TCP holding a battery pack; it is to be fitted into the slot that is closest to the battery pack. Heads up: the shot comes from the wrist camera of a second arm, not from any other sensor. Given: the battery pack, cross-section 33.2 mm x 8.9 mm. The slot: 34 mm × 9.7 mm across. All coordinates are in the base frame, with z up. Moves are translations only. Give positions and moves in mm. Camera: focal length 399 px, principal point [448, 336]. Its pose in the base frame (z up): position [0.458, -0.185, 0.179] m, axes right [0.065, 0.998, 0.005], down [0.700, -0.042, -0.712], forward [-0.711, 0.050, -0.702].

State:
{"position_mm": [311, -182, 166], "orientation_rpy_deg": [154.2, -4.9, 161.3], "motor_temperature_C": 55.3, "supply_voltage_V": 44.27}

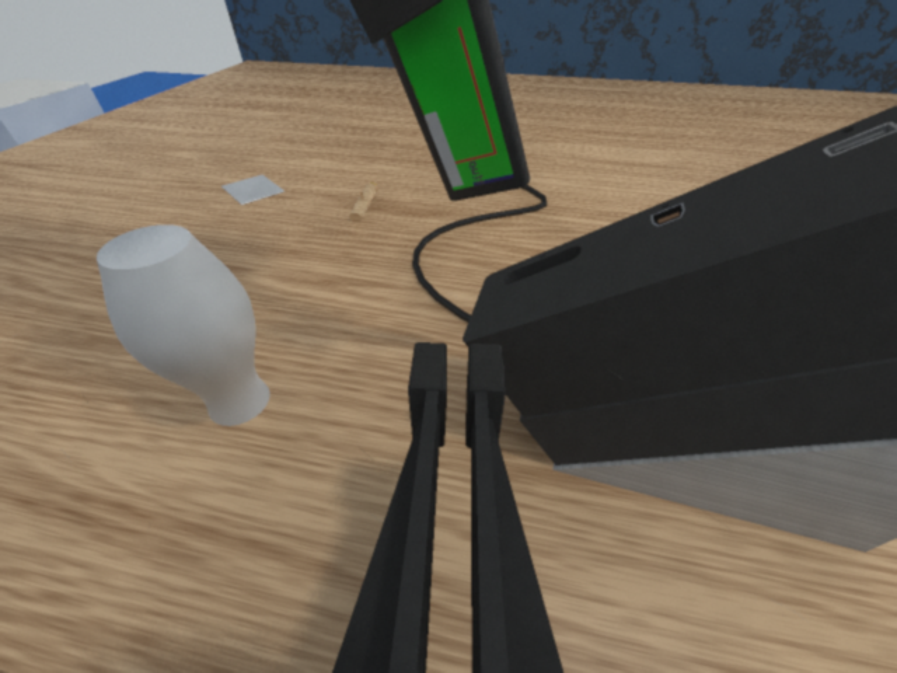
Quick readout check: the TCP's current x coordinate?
311 mm
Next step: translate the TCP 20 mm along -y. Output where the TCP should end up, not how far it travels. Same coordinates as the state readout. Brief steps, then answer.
Now at [311, -182, 166]
Move by [0, -20, 0]
x: 311 + 0 = 311
y: -182 - 20 = -202
z: 166 + 0 = 166
Answer: [311, -202, 166]
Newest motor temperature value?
55.3 C
